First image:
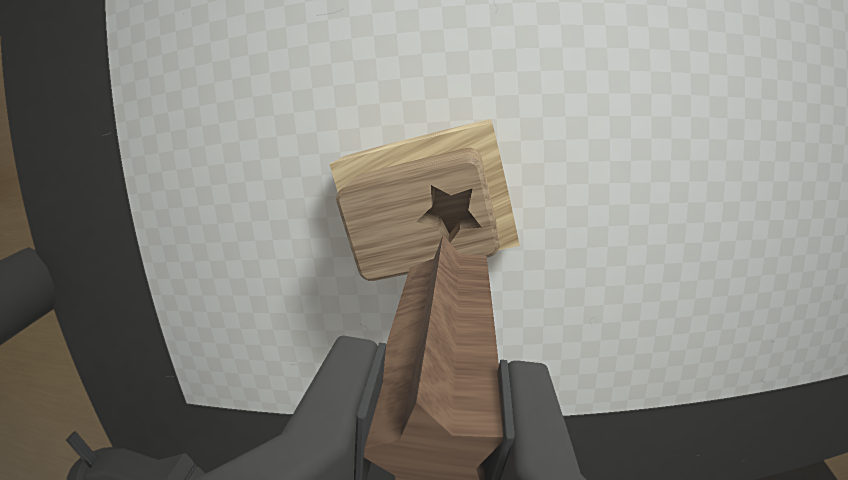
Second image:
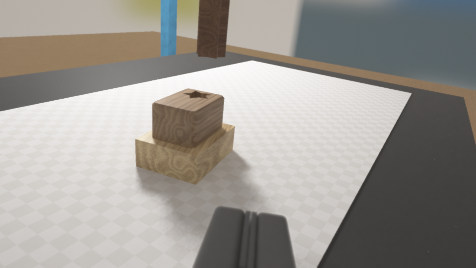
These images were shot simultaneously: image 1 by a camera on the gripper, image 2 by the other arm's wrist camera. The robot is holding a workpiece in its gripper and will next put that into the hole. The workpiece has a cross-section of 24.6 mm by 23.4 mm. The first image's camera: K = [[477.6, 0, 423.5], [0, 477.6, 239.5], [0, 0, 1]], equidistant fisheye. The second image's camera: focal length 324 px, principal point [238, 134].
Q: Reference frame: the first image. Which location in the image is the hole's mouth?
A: [449, 214]
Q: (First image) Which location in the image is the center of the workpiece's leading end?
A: [450, 273]
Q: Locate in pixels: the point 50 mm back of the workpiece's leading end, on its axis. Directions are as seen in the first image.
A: [442, 355]
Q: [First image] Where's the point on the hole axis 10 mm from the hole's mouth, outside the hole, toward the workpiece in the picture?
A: [448, 221]
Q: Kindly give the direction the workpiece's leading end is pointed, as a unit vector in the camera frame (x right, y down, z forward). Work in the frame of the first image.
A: [0.08, -0.30, 0.95]
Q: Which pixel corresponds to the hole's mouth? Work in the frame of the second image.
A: [197, 94]
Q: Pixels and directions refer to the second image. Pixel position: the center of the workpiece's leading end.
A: [209, 56]
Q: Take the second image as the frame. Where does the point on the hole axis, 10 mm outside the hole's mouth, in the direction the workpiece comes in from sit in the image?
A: [197, 83]
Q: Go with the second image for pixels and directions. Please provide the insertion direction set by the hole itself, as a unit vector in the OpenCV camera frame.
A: [-0.10, 0.92, 0.39]
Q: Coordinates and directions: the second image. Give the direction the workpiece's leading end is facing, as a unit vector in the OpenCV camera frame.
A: [-0.10, 0.93, 0.36]
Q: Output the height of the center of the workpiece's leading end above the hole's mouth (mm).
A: 35.5 mm
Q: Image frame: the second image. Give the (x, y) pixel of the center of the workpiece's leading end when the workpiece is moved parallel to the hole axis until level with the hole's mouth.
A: [207, 97]
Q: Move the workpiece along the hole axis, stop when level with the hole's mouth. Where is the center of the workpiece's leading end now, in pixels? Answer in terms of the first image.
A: [454, 238]
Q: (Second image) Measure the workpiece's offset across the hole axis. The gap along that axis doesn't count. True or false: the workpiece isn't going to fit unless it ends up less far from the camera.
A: False
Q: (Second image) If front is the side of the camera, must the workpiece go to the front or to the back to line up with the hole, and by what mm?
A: To the back, 4.8 mm.
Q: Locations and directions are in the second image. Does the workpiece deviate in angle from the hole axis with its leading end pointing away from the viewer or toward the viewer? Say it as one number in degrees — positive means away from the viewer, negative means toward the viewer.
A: -1
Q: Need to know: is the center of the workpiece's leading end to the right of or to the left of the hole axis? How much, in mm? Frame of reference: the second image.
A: Right, 8.7 mm
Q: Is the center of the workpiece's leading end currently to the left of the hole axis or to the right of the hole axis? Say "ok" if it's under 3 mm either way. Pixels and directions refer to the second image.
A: Right
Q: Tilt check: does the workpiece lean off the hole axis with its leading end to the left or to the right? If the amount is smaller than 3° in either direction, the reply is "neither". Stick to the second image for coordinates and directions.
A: neither
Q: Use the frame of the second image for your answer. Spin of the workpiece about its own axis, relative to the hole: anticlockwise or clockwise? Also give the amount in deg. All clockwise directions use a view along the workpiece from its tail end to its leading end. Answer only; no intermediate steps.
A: Clockwise, 22°
